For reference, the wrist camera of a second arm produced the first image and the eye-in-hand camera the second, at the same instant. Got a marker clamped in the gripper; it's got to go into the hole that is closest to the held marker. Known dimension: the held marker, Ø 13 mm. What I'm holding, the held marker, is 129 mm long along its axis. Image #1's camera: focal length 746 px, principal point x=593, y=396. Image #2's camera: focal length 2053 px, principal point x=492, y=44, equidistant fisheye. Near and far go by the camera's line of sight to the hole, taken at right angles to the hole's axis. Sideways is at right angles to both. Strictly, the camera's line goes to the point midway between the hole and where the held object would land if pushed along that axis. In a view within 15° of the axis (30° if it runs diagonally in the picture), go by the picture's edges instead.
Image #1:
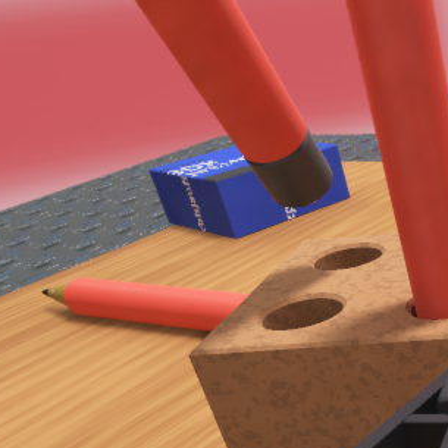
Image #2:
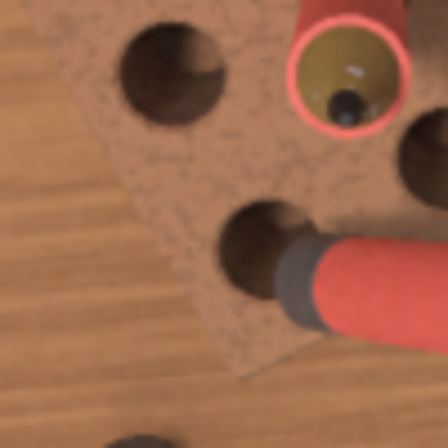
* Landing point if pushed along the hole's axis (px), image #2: x=319, y=245

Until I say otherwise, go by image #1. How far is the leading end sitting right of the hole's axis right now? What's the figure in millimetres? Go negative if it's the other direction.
-5
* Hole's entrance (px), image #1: x=347, y=255
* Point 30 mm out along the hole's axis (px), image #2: x=258, y=317
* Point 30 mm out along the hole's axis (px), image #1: x=309, y=115

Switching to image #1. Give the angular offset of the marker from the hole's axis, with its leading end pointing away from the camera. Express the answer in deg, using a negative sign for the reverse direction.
27

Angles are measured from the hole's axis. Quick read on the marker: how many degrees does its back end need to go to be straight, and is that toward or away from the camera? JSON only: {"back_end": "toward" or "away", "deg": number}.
{"back_end": "away", "deg": 27}
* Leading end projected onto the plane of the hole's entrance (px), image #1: x=327, y=267
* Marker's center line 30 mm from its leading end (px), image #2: x=424, y=295
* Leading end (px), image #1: x=303, y=186
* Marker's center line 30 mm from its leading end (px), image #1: x=223, y=58

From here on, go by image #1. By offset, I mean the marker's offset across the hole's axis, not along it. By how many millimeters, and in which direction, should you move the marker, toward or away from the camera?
5 mm away from the camera

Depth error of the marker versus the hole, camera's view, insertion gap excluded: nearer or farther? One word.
nearer
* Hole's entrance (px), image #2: x=270, y=252
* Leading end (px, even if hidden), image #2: x=316, y=281

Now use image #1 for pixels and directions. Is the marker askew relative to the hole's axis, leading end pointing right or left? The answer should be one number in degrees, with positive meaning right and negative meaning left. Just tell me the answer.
13

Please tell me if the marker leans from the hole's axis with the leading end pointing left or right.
Right
